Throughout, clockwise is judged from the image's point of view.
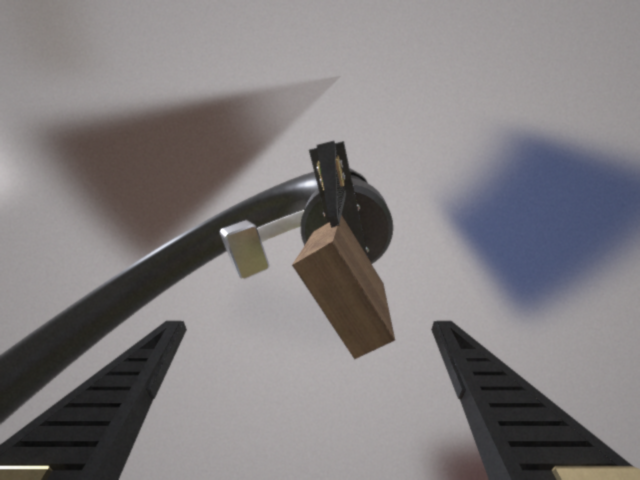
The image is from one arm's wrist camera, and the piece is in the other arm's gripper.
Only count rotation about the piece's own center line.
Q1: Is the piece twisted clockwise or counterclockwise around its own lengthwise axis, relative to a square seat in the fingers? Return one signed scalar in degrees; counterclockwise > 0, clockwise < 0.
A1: 20
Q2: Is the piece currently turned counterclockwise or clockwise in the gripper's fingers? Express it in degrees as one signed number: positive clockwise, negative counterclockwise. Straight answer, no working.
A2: -20
